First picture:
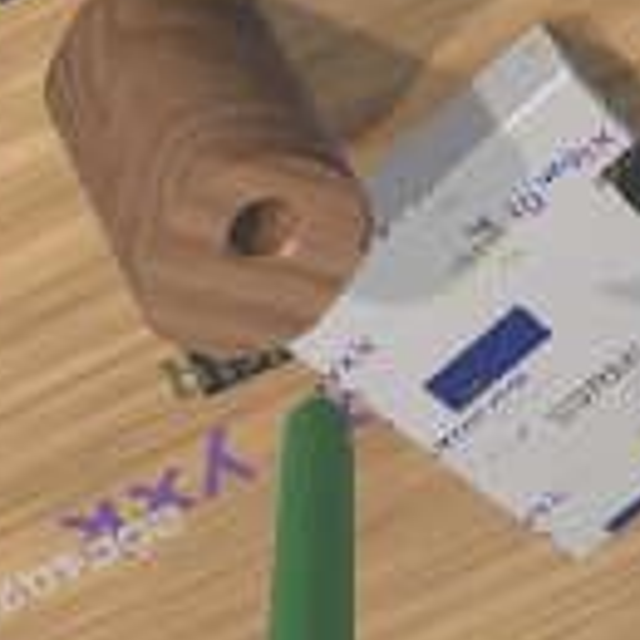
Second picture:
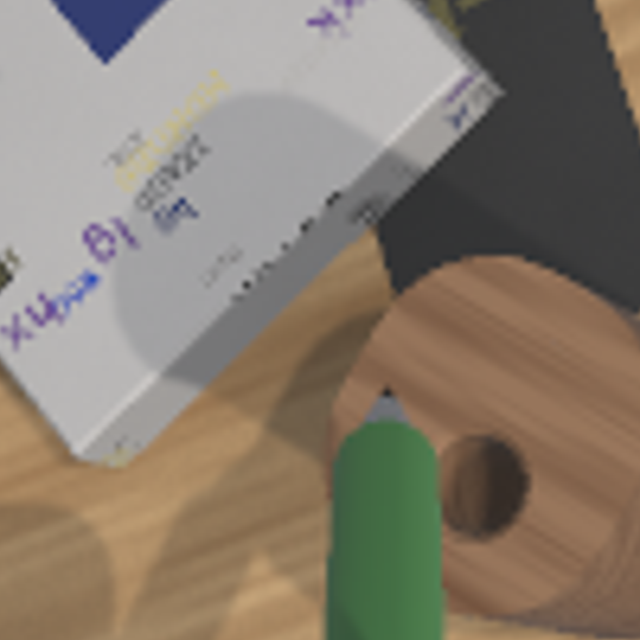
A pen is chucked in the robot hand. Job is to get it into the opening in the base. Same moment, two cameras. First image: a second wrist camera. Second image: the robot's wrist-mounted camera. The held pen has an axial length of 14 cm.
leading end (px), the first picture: x=320, y=386
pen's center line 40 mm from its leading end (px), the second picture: x=384, y=594
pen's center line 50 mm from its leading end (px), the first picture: x=314, y=541
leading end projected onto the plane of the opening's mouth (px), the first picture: x=259, y=266
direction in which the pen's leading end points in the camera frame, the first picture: [-0.02, -0.49, 0.87]

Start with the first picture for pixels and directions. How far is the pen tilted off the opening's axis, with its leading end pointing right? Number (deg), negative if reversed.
8

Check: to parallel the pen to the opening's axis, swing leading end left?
yes

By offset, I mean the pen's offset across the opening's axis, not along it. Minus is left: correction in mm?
2.6 mm

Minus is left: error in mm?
-2.6 mm
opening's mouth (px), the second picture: x=472, y=484
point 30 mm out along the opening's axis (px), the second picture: x=331, y=443

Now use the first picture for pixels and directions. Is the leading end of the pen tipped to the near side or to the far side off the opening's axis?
far side
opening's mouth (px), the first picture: x=266, y=232
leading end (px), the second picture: x=387, y=392
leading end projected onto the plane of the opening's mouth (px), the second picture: x=481, y=425

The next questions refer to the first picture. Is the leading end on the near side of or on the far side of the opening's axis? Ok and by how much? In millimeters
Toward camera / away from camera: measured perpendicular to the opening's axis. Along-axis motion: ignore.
far side, 4.3 mm

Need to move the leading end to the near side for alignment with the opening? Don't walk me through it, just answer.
yes
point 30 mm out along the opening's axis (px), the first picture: x=355, y=405

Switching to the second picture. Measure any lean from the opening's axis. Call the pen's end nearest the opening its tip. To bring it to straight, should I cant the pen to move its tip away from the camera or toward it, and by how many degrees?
Tip toward the camera, 29°

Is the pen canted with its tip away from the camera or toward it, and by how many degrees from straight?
Tip away from the camera, 29°

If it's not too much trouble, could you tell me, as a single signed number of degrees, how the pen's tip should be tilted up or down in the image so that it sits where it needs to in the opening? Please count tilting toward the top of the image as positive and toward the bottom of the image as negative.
-19°
